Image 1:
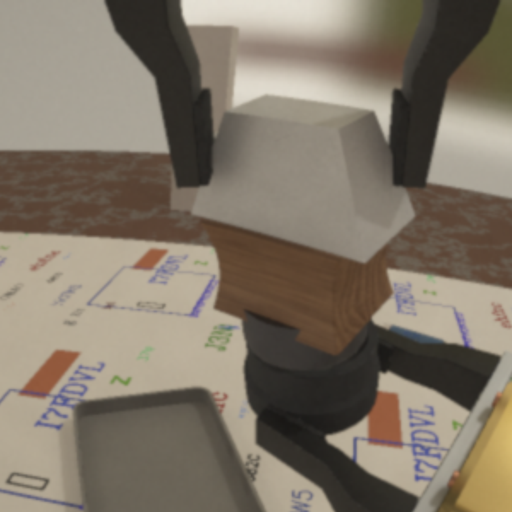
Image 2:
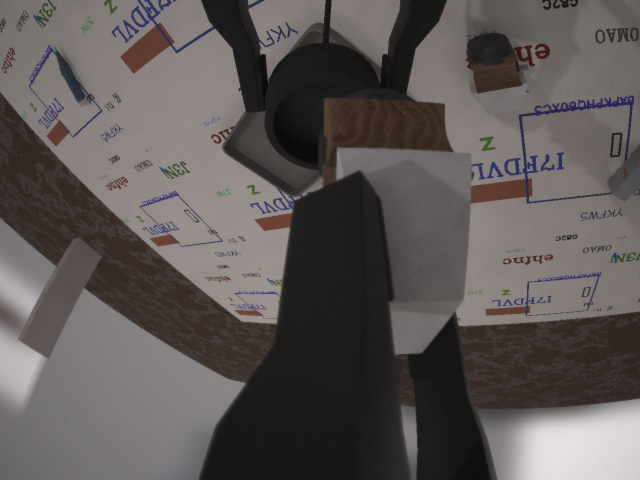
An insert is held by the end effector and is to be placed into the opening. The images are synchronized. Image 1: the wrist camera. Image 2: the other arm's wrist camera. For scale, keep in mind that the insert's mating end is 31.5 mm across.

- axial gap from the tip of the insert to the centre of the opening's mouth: 13 mm
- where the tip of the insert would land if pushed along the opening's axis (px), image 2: (370, 109)
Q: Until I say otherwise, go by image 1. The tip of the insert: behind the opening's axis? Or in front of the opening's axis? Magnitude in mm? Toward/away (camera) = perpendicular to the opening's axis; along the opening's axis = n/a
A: 16 mm in front
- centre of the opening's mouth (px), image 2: (324, 126)
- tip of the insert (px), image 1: (305, 330)
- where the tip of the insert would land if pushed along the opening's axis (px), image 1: (305, 369)
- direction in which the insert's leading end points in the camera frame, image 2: [0.00, -0.81, 0.59]
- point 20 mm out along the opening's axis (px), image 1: (312, 274)
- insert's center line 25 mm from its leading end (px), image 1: (302, 244)
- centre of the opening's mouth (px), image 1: (311, 332)
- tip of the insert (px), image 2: (375, 134)
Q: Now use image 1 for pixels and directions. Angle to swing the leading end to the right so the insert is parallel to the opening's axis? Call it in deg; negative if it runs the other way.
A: -1
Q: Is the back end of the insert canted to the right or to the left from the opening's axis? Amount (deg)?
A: 1° left
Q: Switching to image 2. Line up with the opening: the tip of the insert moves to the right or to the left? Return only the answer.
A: left
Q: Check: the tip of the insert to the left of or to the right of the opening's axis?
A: right
